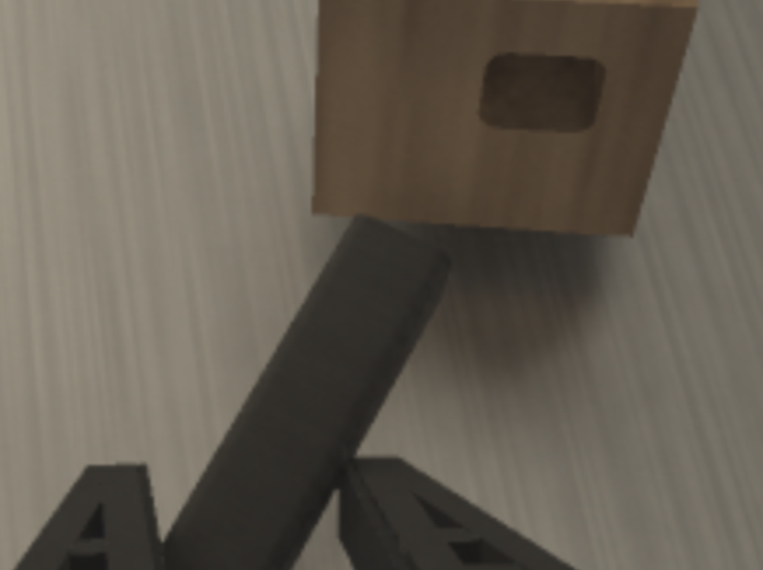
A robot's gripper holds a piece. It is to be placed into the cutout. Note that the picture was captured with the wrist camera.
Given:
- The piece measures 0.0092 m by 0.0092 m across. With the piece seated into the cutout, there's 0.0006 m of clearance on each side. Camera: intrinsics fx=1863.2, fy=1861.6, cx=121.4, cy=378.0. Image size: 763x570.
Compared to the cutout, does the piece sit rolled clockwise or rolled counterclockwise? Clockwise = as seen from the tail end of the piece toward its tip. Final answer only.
Clockwise
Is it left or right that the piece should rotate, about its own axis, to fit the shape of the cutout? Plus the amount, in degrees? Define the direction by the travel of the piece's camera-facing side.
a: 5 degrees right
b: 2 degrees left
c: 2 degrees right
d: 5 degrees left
d
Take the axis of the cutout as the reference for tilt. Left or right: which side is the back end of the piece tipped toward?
Left
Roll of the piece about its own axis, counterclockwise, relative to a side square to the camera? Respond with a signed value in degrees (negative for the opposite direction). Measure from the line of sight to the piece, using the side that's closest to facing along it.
+8
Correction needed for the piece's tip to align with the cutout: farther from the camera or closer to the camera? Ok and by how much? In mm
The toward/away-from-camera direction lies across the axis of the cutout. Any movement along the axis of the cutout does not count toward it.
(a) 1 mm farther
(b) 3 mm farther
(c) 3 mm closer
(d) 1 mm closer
d
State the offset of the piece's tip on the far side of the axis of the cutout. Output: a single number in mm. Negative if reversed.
+1
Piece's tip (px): [397, 259]
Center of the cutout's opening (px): [541, 93]
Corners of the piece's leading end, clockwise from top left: [354, 209], [454, 254], [438, 307], [344, 263]
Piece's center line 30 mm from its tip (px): [234, 546]
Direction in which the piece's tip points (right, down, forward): [0.49, -0.78, 0.38]
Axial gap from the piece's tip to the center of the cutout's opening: 18 mm
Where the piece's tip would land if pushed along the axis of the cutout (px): [409, 98]
